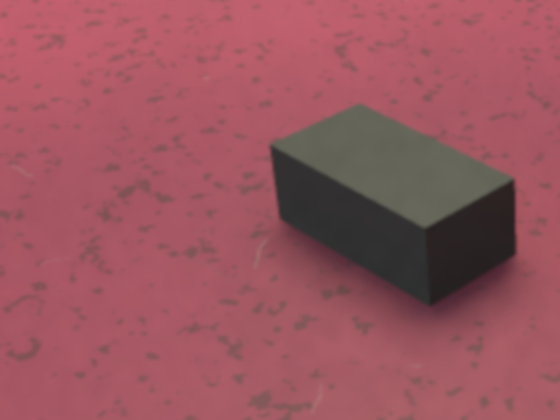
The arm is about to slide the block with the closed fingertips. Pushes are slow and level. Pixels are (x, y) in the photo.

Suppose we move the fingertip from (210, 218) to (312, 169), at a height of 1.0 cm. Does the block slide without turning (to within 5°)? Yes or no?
No
